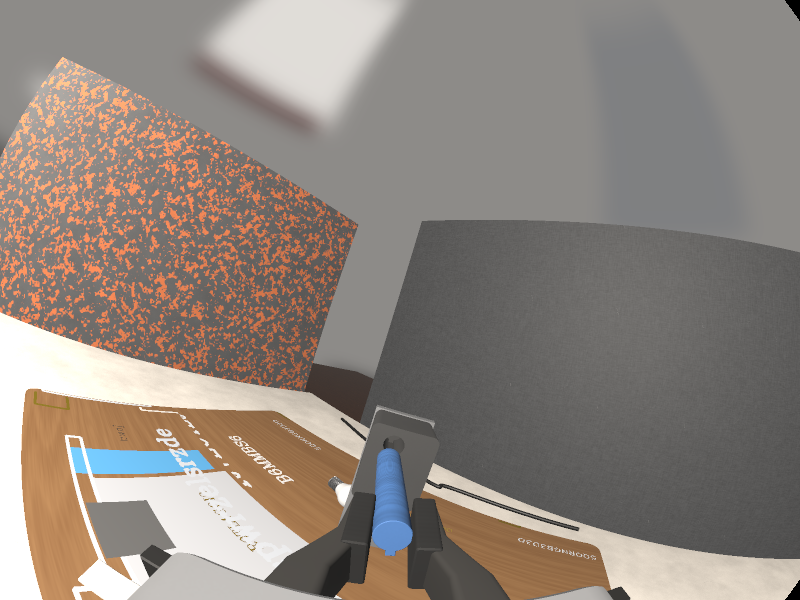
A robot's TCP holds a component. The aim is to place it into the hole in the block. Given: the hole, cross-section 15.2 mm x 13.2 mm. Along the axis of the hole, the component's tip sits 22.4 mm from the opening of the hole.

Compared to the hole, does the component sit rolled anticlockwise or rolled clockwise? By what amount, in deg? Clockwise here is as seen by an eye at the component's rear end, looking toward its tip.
anticlockwise, 11°

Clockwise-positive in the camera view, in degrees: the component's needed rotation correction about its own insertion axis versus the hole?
11°

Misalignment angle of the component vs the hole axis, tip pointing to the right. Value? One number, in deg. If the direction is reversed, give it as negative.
-2

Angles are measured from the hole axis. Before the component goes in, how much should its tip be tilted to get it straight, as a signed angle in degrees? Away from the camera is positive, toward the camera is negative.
-2°

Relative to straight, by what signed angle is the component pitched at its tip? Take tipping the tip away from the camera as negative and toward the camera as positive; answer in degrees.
-2°

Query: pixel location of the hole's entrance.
(393, 445)

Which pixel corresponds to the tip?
(388, 459)

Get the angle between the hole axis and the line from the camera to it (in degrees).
19°

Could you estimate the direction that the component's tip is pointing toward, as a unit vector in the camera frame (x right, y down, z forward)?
[-0.02, 0.17, 0.99]

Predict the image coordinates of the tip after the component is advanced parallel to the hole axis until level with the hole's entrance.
(389, 446)

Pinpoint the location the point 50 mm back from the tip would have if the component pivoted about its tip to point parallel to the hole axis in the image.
(386, 502)

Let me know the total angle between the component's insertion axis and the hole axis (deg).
2°
